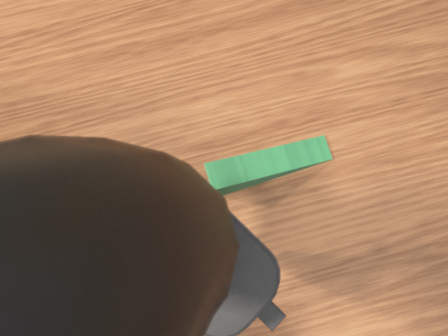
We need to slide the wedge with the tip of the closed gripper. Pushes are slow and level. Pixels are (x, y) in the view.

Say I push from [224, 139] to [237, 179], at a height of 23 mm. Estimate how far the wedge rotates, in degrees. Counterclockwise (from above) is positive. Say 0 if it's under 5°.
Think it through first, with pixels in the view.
In the view, it goes mostly down.
The center of mass is at [255, 168].
The push's line passes left of the center of mass.
Pushing down, left of the center of mass, turns it counterclockwise.
Answer: 27
